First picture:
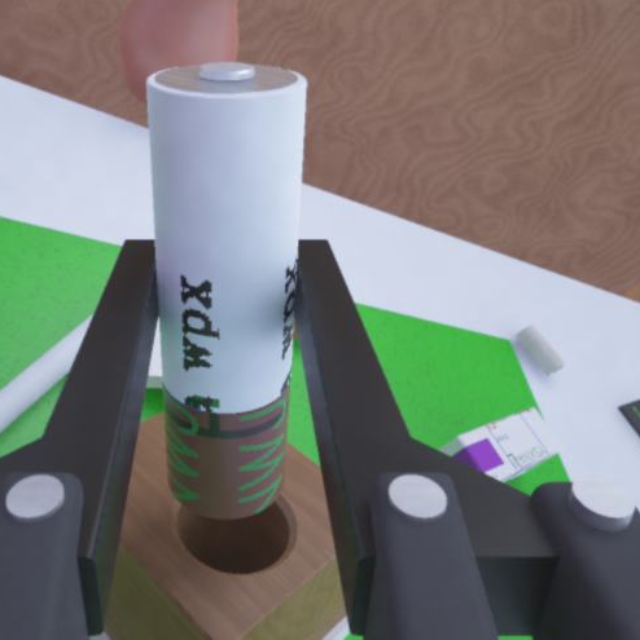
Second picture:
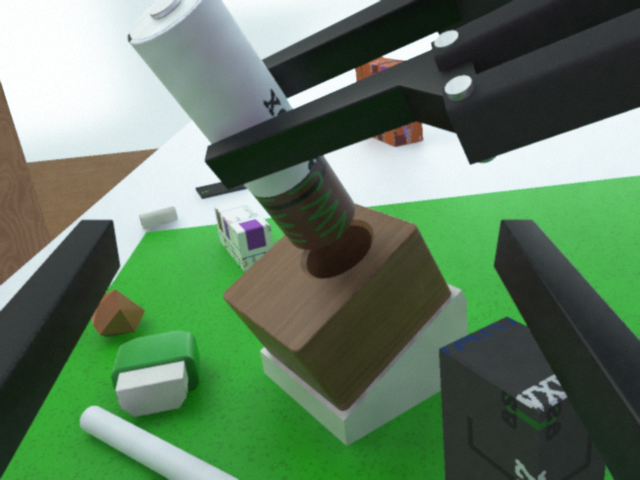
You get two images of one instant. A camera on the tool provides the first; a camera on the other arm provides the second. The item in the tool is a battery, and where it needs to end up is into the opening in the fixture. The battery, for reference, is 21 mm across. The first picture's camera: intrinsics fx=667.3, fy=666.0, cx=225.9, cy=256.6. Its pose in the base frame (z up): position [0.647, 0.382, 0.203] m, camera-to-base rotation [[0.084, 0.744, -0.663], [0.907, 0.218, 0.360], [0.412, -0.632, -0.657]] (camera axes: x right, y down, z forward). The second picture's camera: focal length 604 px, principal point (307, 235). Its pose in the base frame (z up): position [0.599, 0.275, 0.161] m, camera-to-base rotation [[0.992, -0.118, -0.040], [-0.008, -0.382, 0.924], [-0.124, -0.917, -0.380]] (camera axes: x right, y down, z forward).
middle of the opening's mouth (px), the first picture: (234, 519)
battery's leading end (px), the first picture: (226, 474)
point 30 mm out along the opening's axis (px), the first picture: (257, 394)
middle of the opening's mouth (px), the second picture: (336, 248)
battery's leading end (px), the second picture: (321, 220)
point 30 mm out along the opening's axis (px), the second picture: (287, 172)
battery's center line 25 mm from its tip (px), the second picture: (276, 159)
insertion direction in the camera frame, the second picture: [0.47, 0.70, 0.55]
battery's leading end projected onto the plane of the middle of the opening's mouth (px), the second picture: (342, 253)
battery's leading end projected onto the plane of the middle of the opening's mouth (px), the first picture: (217, 527)
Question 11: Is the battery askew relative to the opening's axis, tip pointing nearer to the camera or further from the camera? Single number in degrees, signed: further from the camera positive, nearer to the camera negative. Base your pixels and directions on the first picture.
1
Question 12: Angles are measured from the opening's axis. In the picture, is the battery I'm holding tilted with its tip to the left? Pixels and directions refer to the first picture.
No
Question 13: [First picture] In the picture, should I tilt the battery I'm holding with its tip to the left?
Yes
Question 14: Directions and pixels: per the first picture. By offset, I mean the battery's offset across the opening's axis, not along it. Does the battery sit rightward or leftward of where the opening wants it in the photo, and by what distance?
Leftward, 2.9 mm
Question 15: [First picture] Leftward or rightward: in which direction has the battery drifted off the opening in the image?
Leftward
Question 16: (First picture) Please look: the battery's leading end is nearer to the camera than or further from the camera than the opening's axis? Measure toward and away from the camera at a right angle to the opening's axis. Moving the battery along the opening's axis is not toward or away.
nearer
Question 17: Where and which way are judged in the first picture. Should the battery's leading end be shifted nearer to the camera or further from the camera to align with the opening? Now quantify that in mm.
2.6 mm further
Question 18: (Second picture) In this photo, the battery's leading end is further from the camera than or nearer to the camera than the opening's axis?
nearer
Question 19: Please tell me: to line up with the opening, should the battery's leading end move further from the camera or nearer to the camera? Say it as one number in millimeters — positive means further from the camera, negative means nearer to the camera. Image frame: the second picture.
3.9
